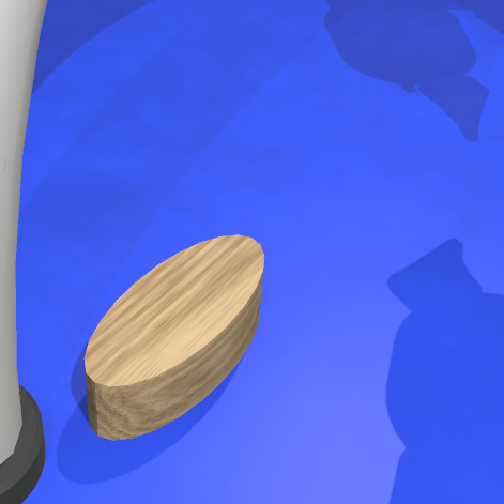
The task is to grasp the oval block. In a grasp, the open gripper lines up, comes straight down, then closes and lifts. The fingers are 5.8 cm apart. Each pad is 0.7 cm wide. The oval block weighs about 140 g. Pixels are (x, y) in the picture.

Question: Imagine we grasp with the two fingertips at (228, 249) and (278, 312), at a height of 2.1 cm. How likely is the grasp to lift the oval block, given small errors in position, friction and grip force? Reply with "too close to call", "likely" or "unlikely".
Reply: unlikely
